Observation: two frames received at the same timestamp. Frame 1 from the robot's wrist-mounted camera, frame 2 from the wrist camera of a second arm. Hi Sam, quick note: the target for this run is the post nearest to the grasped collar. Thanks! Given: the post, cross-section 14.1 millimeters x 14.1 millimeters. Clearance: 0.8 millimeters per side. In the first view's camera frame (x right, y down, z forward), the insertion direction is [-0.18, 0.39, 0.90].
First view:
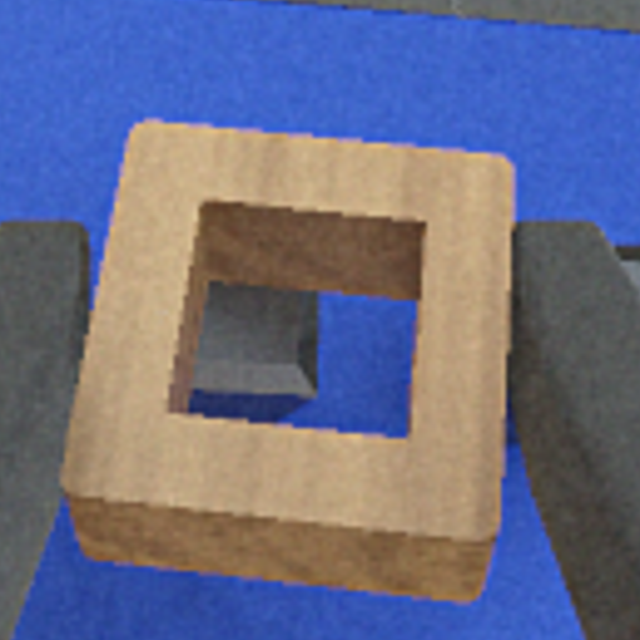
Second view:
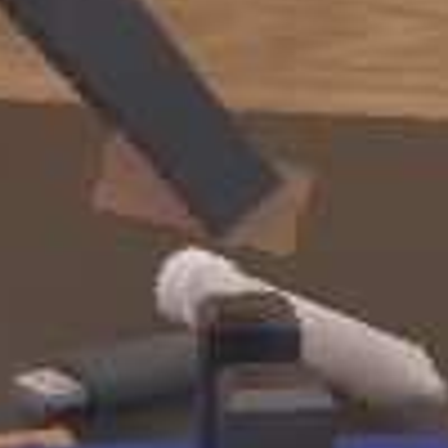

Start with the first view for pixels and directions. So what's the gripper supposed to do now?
Tilt the grasped collar's back end 10° to the right and 16° toward the bottom of the picture, pivoting on its lower end. Roll it 6° anticlockwise, as seen from its back end. Move the grasped collar 2.9 mm to the left and 8.6 mm toward the top of the picture. Then slide it straight on.

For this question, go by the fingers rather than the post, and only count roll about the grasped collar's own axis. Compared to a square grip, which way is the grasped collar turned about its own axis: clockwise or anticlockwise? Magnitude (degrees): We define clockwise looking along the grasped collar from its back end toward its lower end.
clockwise, 6°
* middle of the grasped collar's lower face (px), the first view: [300, 389]
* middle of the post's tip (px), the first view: [238, 298]
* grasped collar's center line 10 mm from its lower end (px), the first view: [300, 329]
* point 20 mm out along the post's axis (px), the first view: [281, 246]
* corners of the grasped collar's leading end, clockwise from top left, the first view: [144, 203], [499, 239], [482, 606], [75, 559]
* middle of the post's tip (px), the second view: [249, 302]
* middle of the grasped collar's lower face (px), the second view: [192, 229]
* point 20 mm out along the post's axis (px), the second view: [251, 168]
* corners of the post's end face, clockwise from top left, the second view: [212, 292], [279, 291], [287, 311], [217, 313]
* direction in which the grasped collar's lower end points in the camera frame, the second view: [-0.26, 0.97, -0.01]
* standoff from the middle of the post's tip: 11.9 mm
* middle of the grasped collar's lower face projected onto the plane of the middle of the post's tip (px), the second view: [192, 309]
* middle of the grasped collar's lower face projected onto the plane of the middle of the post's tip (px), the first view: [272, 409]
